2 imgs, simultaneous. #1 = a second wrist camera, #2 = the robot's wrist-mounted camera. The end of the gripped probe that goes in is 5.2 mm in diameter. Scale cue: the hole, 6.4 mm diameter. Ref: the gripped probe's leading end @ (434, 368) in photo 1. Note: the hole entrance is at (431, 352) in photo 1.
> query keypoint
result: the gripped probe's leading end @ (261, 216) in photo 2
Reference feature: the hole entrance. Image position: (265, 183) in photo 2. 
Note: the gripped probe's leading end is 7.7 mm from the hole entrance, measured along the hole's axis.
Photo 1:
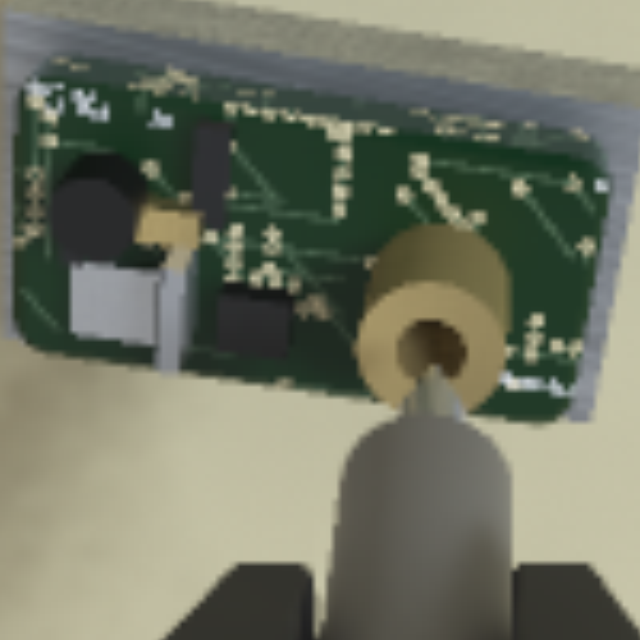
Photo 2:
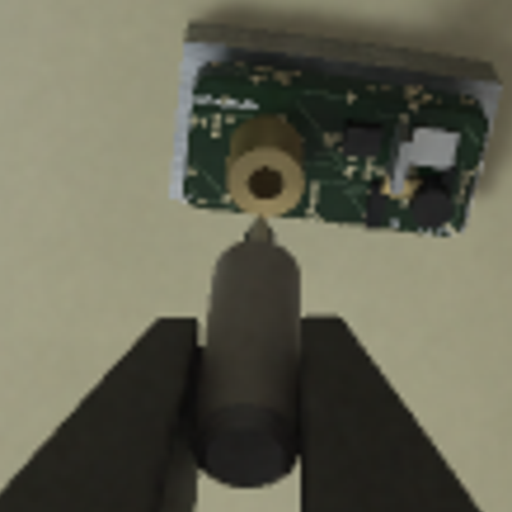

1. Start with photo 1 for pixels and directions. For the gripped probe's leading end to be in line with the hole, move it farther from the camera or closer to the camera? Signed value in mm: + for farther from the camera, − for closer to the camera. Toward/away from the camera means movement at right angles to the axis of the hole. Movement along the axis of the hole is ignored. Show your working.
Photo 1: tip at (434, 368), hole at (431, 352)
Photo 2: tip at (261, 216), hole at (265, 183)
Let g be the gap along the axis, d the offset away from photo 1's camera, and s the offset to the right in photo 1
s ≈ 0.5 mm
In photo 1 it looks 1.3 mm out along the axis: 0.43 g + 0.9 d = 1.3
In photo 2 it looks 5.5 mm out along the axis: 0.46 g - 0.88 d - 0.11 s = 5.5
Solving: g = 7.8 mm, d = -2.3 mm
=> 2.3

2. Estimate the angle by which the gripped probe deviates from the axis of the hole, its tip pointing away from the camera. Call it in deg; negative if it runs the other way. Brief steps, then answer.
Tip at (434, 368)
30 mm back along its center line: (422, 560)
If it were straight, that would be at (410, 549)
The difference has a component of 9.9 px farther from the camera
At about 11.74 px/mm, that's 9.9 / 11.74 = 0.8 mm
Its back end leans asin(0.8 / 30) = 2° that way, so its tip points closer to the camera
=> -2
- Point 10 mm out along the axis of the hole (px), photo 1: (423, 403)
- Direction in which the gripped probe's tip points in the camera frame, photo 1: [0.00, -0.60, 0.80]
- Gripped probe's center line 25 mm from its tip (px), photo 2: (255, 296)
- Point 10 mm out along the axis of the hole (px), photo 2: (265, 212)
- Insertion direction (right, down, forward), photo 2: [-0.03, -0.63, 0.78]
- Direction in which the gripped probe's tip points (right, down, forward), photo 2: [0.00, -0.60, 0.80]
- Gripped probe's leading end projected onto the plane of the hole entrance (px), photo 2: (261, 194)
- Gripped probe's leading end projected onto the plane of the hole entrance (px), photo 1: (439, 330)
